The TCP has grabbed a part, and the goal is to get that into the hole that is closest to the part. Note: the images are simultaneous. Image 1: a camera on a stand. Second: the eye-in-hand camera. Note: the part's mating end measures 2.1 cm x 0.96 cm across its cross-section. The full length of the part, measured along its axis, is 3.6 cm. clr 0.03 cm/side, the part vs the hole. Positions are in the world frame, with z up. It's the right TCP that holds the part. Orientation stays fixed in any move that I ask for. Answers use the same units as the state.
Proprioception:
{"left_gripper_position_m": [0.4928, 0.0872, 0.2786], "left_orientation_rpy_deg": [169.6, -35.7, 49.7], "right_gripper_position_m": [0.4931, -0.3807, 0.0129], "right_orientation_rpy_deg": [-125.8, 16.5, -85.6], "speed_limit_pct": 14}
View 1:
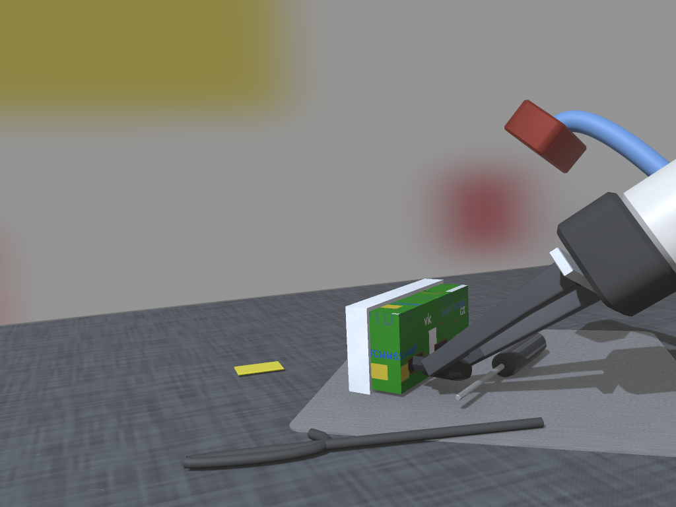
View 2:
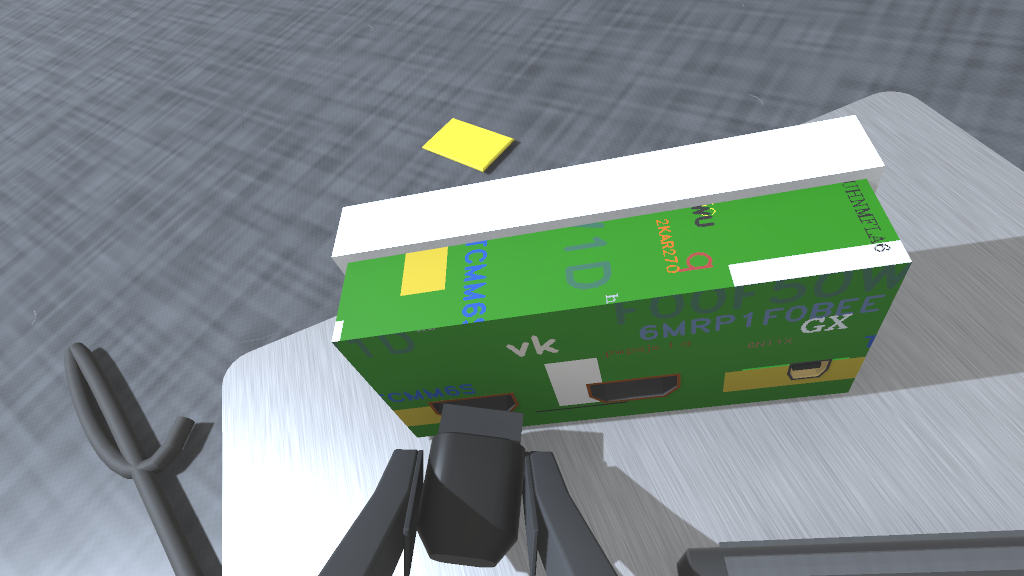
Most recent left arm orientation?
[169.6, -35.7, 49.7]
